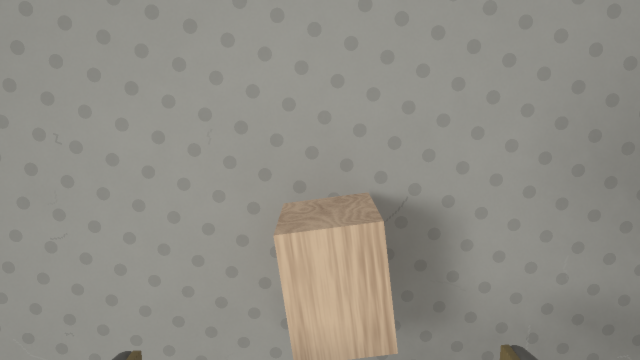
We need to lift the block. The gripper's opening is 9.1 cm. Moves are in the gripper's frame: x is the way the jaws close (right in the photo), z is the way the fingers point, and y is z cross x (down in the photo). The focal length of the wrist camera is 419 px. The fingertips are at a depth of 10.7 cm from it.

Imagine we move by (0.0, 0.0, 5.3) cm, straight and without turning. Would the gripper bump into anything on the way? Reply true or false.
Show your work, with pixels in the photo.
Path of the gripper's tip: (321, 354) to (320, 270)
Height above the table: 4.6 cm to -0.7 cm
After 4.7 cm, a finger hits the table at (446, 280).
Answer: true
